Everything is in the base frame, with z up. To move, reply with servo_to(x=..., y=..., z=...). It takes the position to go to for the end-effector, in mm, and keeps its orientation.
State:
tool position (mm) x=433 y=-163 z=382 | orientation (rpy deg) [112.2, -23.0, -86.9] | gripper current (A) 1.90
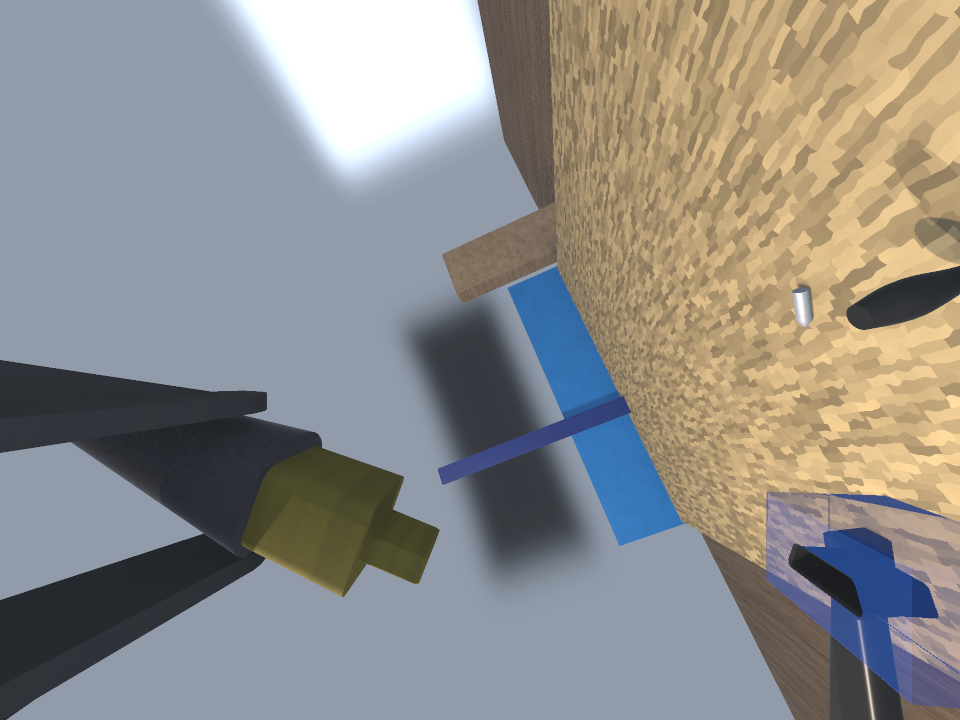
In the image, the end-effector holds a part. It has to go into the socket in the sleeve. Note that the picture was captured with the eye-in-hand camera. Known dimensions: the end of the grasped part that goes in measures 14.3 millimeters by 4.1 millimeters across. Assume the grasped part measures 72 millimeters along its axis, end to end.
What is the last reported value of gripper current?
1.90 A
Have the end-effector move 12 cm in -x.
servo_to(x=313, y=-163, z=382)
